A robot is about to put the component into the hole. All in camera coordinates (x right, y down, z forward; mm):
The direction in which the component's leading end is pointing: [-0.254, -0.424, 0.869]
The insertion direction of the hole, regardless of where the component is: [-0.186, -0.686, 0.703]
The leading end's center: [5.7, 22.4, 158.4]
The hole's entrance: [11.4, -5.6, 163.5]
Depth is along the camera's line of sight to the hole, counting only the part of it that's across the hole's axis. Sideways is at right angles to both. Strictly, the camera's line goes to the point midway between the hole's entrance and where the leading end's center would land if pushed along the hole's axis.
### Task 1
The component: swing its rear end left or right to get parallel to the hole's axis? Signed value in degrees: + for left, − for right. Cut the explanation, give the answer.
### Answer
9
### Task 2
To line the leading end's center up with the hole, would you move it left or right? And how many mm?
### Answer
13.5 mm right
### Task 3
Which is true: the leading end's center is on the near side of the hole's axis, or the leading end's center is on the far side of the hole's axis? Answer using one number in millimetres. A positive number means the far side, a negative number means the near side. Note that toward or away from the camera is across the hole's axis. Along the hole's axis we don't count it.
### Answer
13.7
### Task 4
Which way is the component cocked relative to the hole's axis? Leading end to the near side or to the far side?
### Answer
Far side
